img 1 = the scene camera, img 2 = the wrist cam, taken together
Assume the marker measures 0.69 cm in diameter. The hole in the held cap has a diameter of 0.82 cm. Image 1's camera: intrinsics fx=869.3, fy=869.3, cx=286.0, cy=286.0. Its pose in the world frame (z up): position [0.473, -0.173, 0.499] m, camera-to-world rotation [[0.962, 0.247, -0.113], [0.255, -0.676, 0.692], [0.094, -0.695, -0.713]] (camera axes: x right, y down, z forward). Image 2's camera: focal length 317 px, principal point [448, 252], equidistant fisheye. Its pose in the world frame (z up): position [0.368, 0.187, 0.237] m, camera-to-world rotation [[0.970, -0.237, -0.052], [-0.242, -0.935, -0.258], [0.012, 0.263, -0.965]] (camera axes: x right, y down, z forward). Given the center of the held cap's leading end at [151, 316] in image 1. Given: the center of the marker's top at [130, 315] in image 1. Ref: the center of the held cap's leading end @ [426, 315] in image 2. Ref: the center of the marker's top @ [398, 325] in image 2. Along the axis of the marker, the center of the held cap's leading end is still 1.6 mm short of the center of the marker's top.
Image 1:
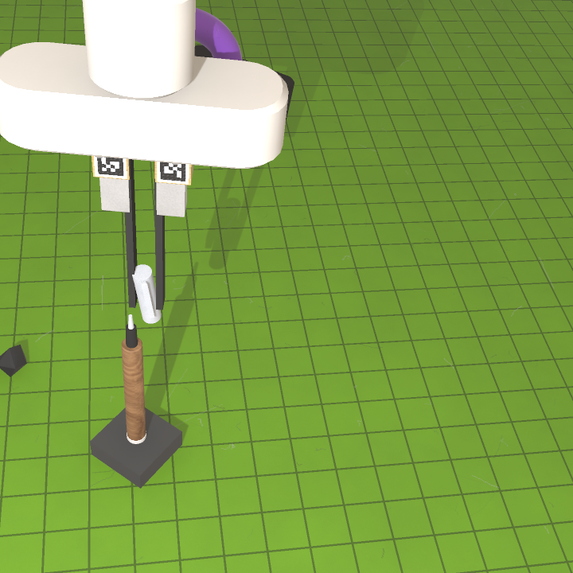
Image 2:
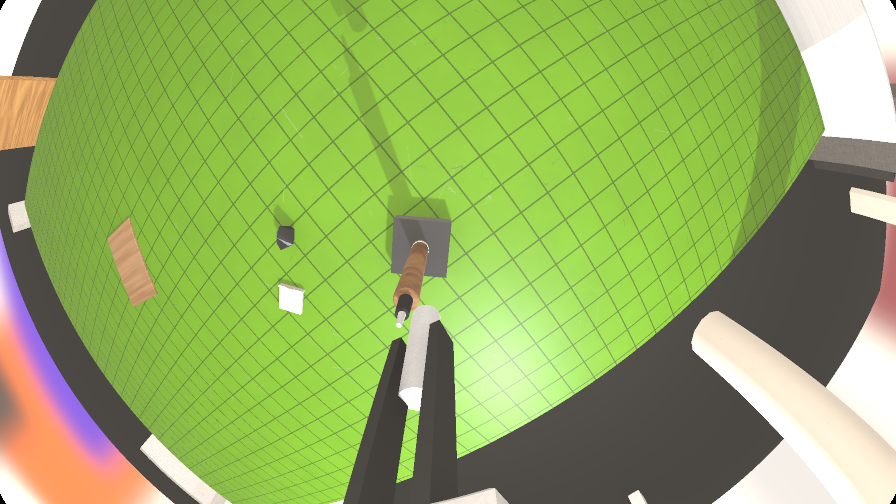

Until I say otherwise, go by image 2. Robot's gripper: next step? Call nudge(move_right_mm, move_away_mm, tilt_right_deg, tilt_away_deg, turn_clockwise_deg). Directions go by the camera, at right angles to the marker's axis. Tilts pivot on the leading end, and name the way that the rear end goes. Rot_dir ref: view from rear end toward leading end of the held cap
nudge(-9.7, 7.4, -1, -9, 0)
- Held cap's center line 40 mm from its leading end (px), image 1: [142, 272]
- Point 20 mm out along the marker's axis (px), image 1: [129, 291]
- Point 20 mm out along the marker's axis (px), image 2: [391, 353]
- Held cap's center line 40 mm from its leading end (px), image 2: [416, 398]
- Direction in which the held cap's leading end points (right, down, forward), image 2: [0.01, -0.41, 0.91]
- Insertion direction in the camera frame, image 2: [-0.01, -0.26, 0.96]
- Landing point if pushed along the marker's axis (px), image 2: [426, 314]
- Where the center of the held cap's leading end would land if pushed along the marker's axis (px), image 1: [151, 318]

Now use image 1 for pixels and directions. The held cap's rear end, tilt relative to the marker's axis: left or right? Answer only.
Left

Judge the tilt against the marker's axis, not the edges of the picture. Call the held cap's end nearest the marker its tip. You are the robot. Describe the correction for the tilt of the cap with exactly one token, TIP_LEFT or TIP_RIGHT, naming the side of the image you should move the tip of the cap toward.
TIP_LEFT
